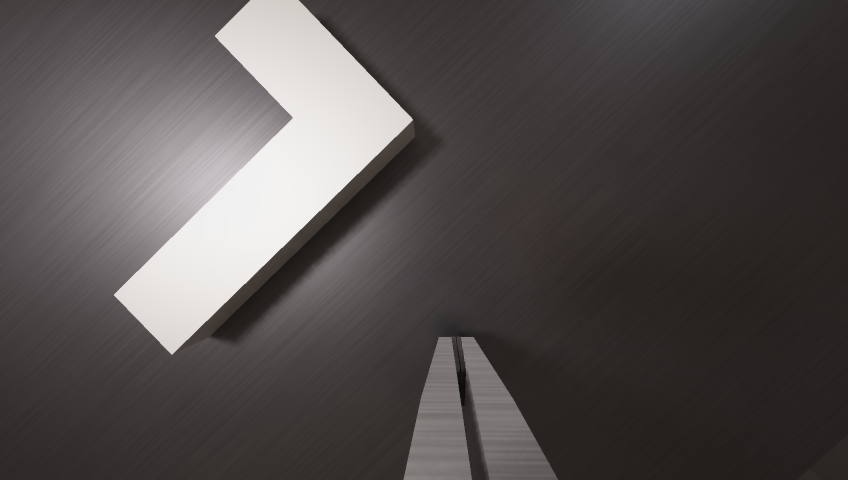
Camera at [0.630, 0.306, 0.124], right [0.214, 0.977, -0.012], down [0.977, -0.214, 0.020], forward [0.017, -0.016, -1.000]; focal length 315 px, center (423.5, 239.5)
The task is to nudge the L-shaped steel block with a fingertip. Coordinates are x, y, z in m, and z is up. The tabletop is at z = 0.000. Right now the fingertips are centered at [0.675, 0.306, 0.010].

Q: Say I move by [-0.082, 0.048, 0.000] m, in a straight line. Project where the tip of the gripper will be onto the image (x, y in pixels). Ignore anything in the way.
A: [538, 102]

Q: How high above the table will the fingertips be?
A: 0.010 m

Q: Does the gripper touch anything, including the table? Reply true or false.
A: false
